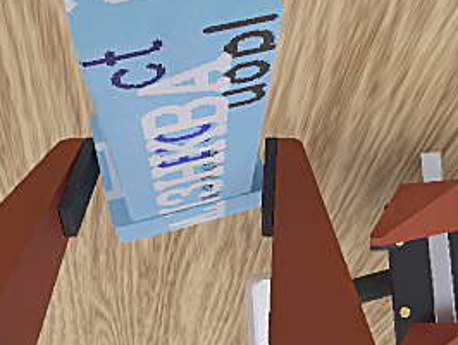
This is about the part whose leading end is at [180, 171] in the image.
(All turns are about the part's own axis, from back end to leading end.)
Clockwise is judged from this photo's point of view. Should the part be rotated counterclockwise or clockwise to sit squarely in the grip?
clockwise
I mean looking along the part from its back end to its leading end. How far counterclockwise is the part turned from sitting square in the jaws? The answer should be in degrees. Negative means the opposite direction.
+17
